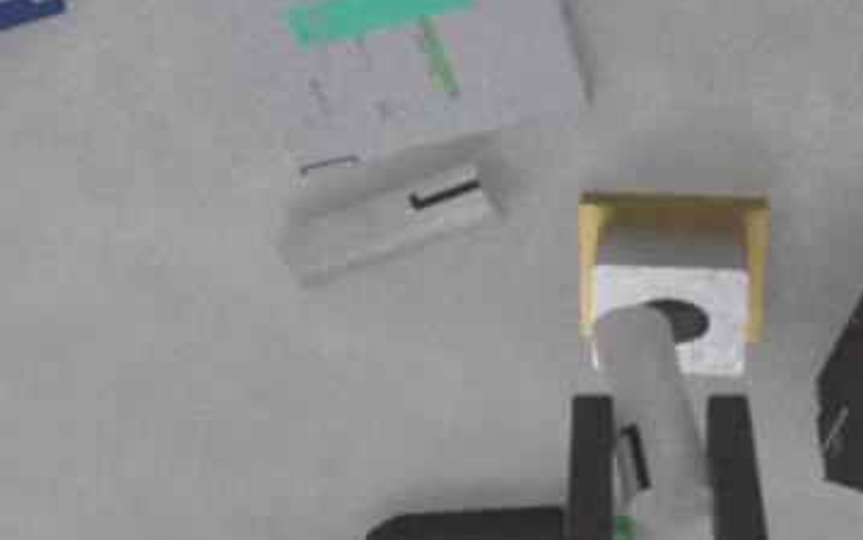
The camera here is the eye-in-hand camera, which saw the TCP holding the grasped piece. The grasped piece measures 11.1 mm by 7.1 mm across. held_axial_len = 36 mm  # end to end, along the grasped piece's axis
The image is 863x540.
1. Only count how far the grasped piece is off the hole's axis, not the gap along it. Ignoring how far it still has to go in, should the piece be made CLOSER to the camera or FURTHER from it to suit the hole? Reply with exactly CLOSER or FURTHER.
FURTHER
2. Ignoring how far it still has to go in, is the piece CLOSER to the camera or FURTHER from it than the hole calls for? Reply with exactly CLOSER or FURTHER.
CLOSER
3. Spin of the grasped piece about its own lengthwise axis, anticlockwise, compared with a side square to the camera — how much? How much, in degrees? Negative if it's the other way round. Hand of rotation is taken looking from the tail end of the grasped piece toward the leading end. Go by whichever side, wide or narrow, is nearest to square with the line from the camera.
-10.9
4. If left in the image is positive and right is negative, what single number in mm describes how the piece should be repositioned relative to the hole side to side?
-5.7 mm
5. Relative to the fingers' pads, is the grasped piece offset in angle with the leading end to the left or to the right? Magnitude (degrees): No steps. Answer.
7.5° left
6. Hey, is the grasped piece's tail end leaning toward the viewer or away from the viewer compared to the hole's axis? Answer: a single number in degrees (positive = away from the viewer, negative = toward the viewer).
0.2
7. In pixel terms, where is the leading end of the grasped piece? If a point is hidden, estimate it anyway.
(629, 325)
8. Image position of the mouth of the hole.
(669, 321)
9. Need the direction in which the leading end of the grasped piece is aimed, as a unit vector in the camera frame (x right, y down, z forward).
[-0.13, -0.51, 0.85]
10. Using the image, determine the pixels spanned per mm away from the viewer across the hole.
5.3
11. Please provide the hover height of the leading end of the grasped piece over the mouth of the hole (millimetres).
11.2
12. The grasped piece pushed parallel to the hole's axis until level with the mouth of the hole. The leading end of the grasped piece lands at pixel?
(634, 282)
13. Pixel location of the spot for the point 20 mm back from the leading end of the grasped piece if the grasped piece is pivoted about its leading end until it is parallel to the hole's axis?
(620, 415)
